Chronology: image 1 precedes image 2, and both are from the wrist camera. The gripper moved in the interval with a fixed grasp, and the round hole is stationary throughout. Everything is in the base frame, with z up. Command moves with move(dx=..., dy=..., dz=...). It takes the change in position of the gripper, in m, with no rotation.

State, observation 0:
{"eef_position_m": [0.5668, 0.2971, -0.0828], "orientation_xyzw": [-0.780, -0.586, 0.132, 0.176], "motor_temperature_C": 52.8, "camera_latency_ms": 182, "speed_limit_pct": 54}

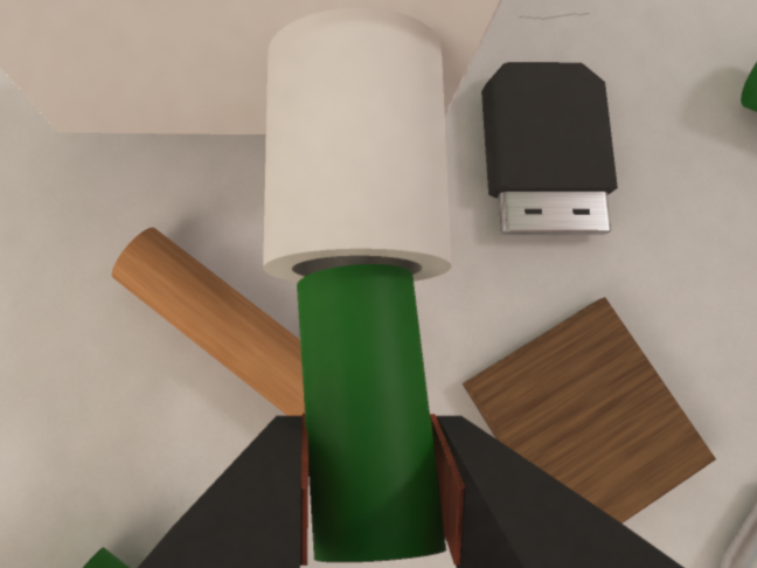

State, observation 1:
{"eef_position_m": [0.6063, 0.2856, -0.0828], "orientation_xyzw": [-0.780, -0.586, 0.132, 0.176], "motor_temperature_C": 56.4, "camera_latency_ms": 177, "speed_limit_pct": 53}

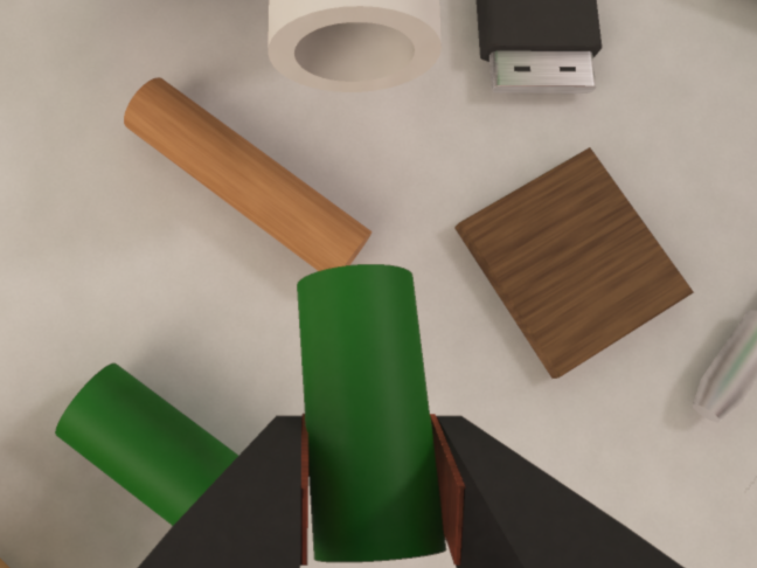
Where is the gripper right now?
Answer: [0.6063, 0.2856, -0.0828]
